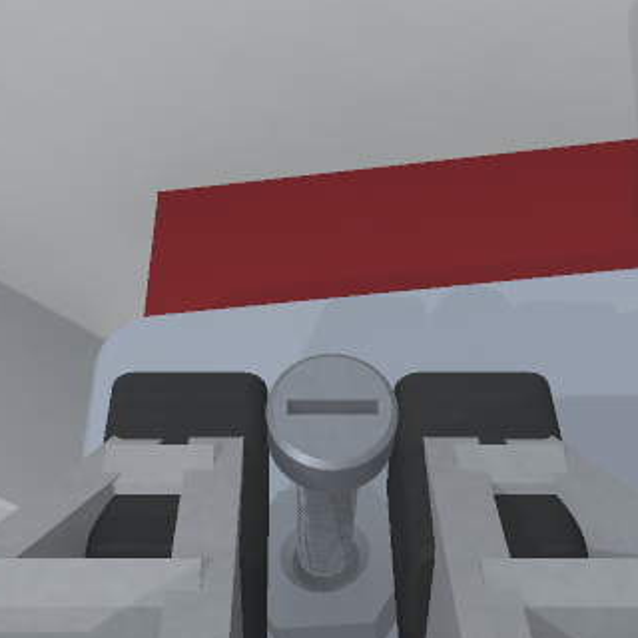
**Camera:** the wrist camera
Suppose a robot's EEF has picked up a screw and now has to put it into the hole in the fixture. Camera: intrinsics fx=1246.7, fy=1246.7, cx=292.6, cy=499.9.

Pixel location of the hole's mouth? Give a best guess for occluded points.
(324, 553)
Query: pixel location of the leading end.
(323, 553)
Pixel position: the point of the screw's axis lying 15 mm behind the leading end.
(329, 462)
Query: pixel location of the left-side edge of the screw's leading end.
(297, 558)
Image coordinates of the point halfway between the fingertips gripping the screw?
(329, 435)
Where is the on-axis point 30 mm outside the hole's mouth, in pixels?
(252, 257)
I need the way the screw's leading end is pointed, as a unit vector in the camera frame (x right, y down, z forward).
[0.00, 0.41, 0.91]
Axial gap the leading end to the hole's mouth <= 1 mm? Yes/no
Yes
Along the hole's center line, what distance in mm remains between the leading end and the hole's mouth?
1 mm
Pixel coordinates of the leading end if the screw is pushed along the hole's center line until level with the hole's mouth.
(324, 557)
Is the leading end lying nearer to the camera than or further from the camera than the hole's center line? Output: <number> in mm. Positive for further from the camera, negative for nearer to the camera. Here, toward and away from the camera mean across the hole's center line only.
0
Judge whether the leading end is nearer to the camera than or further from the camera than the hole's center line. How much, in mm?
0 mm
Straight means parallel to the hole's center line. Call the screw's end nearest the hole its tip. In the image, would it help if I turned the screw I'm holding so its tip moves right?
Yes
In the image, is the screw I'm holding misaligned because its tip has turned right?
No
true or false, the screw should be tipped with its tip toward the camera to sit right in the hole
true
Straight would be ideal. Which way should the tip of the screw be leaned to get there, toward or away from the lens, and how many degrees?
Toward the lens, 12.3°
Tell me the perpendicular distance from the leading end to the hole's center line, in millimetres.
0
